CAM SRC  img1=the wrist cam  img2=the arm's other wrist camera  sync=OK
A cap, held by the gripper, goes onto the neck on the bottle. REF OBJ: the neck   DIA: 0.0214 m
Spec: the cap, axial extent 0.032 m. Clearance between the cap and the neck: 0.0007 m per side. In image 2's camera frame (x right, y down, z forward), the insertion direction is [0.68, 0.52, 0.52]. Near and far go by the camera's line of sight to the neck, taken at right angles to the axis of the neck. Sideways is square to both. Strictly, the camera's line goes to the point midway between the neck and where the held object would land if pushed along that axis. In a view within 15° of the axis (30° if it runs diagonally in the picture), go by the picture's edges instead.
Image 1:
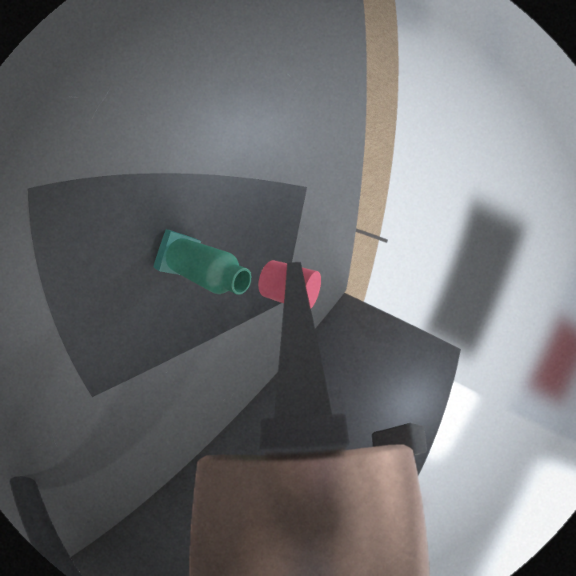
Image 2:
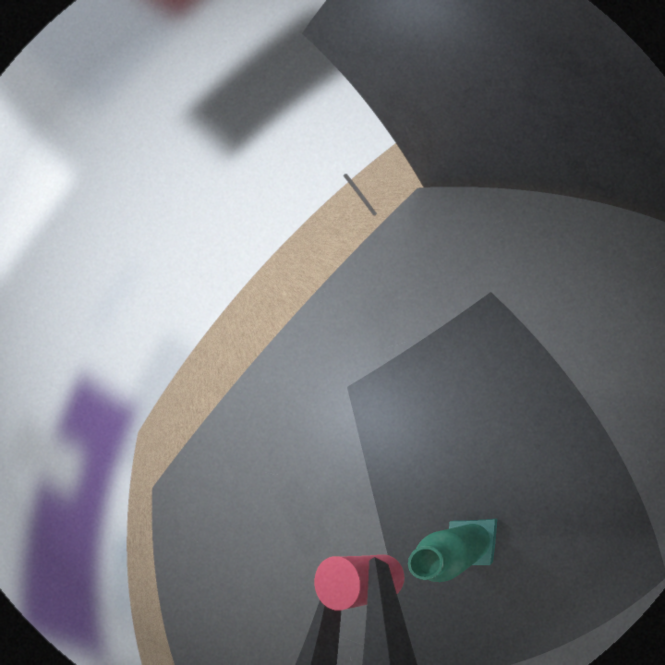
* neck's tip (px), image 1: (242, 281)
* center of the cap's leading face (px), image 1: (269, 278)
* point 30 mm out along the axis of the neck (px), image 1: (273, 294)
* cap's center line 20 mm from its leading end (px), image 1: (295, 286)
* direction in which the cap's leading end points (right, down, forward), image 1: [-0.86, -0.26, 0.44]
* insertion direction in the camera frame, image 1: [-0.82, -0.31, 0.48]
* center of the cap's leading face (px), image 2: (382, 577)
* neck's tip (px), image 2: (424, 563)
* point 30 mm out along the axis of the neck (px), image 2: (397, 572)
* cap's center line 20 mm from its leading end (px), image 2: (354, 581)
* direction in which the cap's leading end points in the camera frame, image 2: [0.71, 0.54, 0.46]
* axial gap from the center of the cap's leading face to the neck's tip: 26.6 mm
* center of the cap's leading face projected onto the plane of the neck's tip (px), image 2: (407, 569)
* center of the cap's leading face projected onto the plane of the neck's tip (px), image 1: (241, 268)
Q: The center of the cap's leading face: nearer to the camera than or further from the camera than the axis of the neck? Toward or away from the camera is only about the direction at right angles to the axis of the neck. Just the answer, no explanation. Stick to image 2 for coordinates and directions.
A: further
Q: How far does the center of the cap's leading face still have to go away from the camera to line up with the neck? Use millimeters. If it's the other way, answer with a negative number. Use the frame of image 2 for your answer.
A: -11.1
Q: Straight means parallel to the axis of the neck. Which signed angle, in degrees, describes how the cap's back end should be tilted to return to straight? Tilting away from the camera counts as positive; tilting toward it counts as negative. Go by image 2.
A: -2°
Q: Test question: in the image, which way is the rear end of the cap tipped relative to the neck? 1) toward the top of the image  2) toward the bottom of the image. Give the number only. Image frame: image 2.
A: 1
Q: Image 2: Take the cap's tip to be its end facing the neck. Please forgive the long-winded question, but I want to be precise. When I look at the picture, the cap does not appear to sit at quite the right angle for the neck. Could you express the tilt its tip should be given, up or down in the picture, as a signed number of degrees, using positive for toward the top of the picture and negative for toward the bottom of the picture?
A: +4°
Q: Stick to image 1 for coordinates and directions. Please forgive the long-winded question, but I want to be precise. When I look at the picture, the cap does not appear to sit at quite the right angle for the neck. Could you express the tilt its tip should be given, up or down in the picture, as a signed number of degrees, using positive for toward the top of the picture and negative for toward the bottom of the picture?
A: +3°
